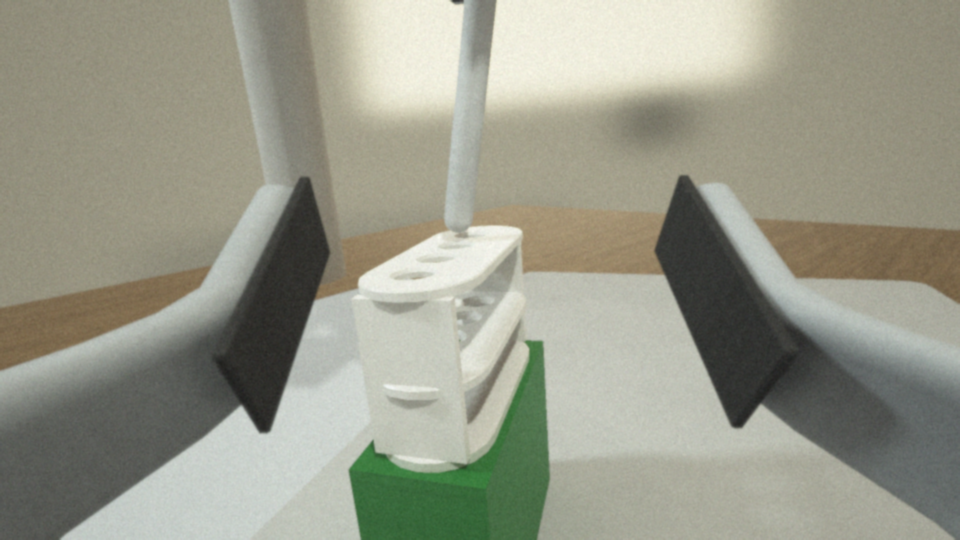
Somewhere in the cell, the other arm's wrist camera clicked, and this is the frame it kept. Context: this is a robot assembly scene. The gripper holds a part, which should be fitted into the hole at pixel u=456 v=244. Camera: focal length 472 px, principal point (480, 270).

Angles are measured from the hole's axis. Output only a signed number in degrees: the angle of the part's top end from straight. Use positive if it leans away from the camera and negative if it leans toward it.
-4
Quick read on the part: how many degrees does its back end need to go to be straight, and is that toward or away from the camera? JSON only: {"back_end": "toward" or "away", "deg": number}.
{"back_end": "away", "deg": 4}
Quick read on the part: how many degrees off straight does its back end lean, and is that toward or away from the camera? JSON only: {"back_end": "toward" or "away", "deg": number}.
{"back_end": "toward", "deg": 4}
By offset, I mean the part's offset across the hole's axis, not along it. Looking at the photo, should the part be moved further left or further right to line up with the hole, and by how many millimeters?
Further left, 0.7 mm
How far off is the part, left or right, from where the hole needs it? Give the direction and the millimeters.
0.7 mm right
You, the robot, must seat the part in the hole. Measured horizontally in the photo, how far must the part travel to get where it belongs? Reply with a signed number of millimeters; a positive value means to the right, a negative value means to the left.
-0.7 mm
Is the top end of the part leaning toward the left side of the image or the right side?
Right side
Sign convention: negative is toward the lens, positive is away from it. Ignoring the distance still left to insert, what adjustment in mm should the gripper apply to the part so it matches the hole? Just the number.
-6.7
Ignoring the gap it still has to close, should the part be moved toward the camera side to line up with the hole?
Yes
